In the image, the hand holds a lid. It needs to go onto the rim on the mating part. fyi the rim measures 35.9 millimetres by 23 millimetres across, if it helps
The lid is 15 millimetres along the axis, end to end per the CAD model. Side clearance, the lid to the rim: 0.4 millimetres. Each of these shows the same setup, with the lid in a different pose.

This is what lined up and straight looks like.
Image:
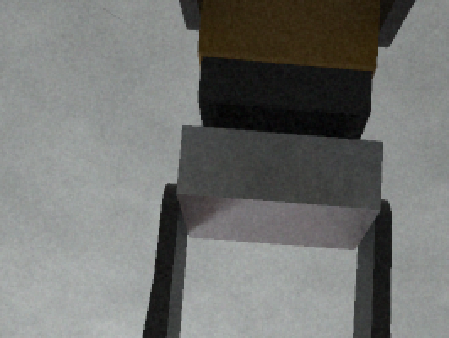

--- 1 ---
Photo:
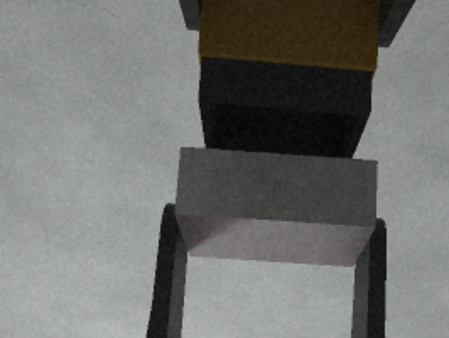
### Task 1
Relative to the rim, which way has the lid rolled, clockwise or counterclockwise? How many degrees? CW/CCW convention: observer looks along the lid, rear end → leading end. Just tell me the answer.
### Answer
Counterclockwise, 1 degree
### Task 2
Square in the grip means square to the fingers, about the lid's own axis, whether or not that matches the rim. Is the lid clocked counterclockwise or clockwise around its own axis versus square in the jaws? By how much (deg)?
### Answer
0 degrees

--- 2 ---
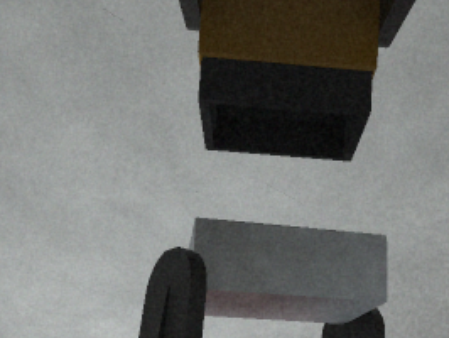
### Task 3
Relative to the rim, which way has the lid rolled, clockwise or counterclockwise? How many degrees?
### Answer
Clockwise, 9 degrees
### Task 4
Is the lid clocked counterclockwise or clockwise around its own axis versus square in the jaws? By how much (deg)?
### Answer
Counterclockwise, 27 degrees

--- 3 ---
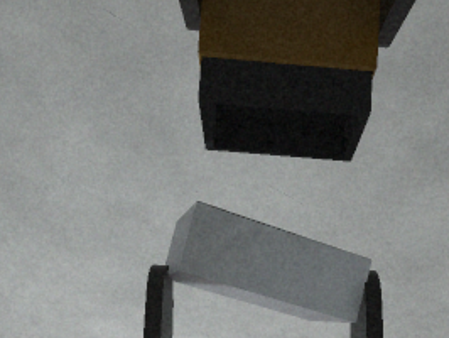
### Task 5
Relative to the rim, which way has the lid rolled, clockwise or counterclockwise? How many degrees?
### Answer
Clockwise, 16 degrees
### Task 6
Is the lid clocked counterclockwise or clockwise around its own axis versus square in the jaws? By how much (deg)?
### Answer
Clockwise, 15 degrees

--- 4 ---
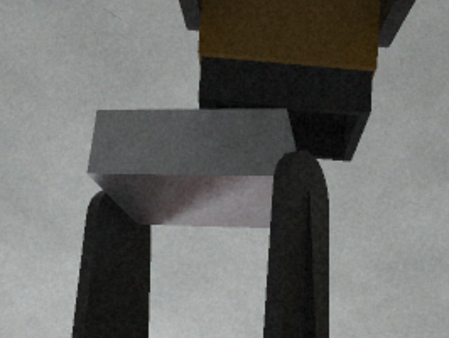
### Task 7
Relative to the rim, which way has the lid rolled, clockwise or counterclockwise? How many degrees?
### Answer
Counterclockwise, 12 degrees
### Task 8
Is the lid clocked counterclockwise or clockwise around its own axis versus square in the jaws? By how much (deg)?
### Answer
Clockwise, 20 degrees

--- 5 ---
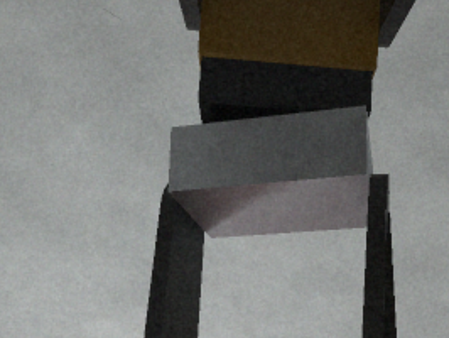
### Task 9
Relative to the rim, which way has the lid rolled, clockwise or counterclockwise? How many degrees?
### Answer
Counterclockwise, 15 degrees
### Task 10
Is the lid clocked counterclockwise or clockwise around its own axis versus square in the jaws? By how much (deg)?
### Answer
0 degrees
